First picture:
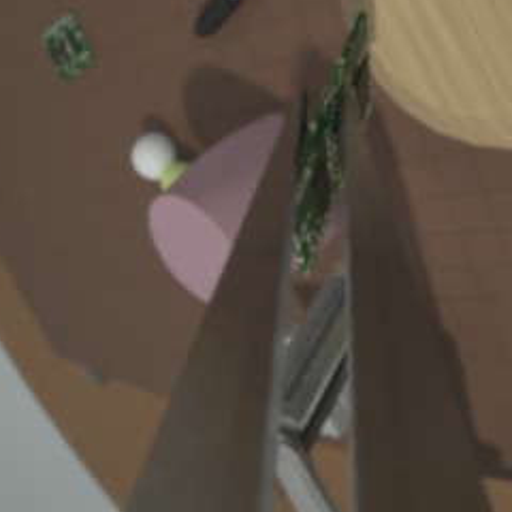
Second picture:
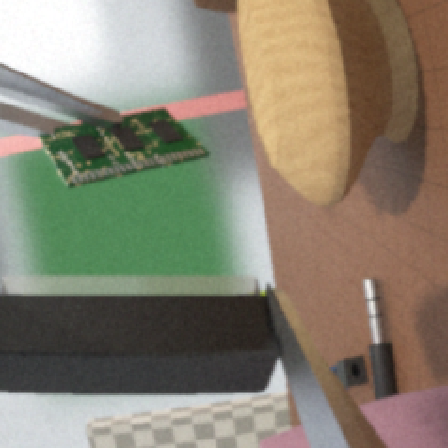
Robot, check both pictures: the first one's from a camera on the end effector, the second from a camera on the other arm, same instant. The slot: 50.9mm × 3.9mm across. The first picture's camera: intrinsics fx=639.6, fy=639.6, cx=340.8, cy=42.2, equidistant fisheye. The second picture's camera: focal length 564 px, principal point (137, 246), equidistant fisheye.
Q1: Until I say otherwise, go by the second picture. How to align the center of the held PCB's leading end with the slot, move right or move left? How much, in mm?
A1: 3.4 mm left
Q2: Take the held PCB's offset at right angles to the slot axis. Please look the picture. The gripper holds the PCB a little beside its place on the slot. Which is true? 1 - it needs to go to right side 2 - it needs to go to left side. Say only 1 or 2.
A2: 2
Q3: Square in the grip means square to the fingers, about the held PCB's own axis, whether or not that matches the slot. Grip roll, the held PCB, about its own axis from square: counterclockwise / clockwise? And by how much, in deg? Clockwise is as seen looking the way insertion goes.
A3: 18° clockwise
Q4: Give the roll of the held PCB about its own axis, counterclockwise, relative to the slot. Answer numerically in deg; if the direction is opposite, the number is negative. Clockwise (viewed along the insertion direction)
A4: 3
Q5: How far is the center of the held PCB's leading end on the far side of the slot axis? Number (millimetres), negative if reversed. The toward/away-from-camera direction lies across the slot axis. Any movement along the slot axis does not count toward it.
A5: 0.2
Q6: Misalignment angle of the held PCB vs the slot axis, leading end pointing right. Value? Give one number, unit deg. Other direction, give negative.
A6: 24
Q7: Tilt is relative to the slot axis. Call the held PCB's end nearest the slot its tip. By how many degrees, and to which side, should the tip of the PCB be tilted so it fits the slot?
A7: 24° to the left
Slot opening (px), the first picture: (321, 333)
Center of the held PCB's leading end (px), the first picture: (340, 184)
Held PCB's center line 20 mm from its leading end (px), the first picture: (332, 135)
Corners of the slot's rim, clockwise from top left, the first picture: (346, 275), (358, 279), (290, 402), (276, 396)
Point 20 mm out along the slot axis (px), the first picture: (326, 285)
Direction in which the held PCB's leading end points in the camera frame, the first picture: [0.08, 0.69, 0.72]
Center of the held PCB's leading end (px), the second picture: (142, 170)
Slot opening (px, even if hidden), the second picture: (130, 294)
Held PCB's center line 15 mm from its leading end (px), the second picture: (123, 146)
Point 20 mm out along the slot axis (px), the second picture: (130, 237)
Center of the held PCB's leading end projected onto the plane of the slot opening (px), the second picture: (144, 294)
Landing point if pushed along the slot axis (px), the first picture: (325, 325)
